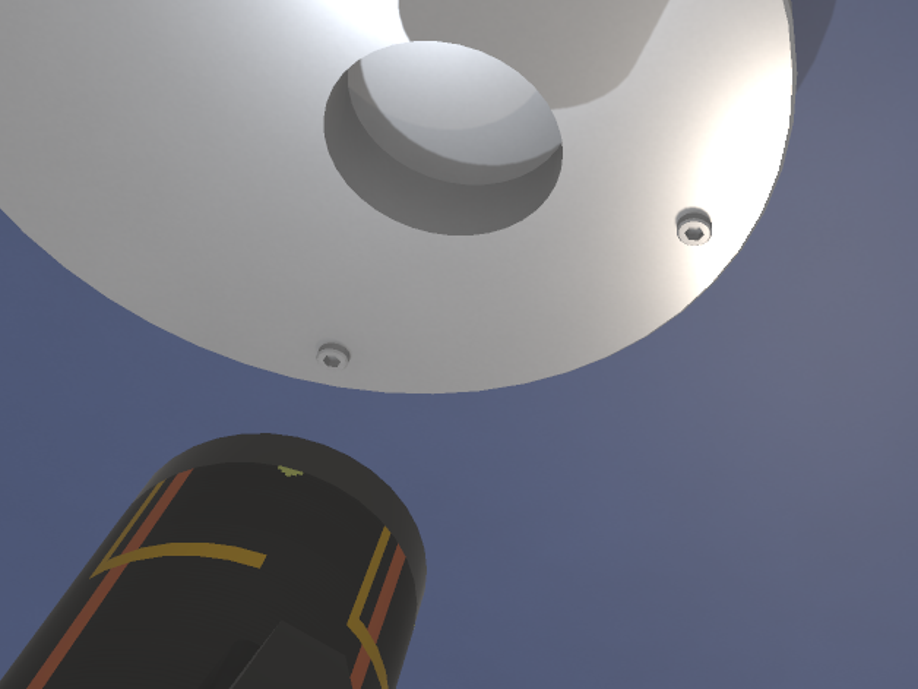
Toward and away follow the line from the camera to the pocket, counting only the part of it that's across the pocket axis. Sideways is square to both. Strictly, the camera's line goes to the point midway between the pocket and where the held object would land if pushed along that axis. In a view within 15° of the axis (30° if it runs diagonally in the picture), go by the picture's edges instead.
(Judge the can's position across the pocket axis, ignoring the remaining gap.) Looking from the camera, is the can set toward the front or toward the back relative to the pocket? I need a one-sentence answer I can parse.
It is set toward the back.
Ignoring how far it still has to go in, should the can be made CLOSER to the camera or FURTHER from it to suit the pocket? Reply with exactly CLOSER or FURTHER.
CLOSER
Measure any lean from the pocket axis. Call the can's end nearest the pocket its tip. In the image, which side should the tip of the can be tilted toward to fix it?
Left
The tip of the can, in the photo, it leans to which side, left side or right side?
right
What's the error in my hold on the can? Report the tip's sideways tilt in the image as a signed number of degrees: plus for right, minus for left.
4.6°
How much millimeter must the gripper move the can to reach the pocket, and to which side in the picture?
1.6 mm to the right
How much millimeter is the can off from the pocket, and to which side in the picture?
1.6 mm to the left
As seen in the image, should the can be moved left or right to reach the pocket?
Right
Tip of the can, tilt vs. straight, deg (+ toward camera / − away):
-16.7°
